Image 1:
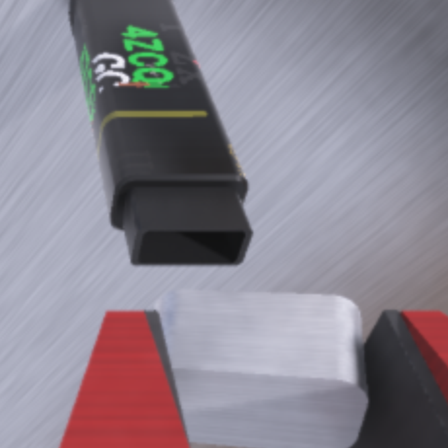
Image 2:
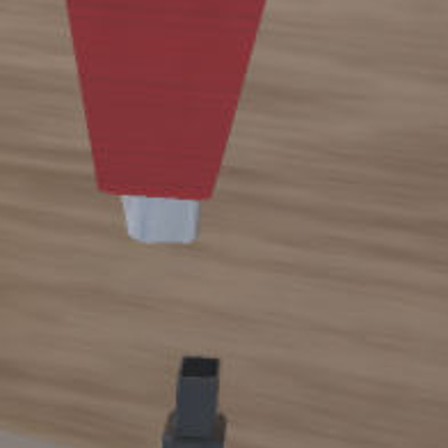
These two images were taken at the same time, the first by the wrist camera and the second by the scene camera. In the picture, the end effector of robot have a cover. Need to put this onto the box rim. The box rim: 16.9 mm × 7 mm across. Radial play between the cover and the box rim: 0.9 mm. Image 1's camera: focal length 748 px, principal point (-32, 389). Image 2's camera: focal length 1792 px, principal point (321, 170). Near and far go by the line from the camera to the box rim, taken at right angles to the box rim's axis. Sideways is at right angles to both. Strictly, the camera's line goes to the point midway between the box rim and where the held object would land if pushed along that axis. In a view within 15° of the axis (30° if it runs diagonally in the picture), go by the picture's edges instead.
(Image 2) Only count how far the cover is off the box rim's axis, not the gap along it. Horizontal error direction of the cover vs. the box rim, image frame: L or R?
L
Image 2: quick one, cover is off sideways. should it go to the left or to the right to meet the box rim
to the right
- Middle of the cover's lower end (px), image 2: (159, 216)
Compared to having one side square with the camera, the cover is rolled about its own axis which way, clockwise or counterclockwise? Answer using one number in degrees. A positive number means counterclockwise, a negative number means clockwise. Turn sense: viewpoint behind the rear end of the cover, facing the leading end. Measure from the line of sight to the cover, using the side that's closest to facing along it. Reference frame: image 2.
7
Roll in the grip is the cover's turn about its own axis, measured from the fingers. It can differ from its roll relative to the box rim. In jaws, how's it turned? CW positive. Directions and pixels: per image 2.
-10°
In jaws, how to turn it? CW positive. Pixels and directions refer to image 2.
+10°
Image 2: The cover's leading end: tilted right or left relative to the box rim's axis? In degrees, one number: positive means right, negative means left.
1
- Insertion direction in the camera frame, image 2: [-0.08, 0.99, 0.12]
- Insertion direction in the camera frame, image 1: [0.00, -0.76, 0.65]
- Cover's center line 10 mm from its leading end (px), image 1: (247, 393)
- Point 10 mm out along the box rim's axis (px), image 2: (203, 310)
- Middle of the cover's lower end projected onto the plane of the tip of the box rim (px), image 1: (205, 197)
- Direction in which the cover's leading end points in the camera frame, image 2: [-0.08, 0.92, 0.38]
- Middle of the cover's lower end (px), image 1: (250, 329)
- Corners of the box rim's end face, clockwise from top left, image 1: (137, 228), (255, 228), (241, 265), (129, 266)
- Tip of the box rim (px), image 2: (199, 367)
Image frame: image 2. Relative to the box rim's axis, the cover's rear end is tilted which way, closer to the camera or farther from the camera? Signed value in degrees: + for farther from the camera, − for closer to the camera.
-15
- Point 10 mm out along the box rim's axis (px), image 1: (204, 293)
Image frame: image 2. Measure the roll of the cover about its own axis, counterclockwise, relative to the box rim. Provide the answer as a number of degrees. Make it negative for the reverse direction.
10
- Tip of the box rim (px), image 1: (190, 247)
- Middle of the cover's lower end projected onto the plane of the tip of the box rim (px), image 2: (149, 363)
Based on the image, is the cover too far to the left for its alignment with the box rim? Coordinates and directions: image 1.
No
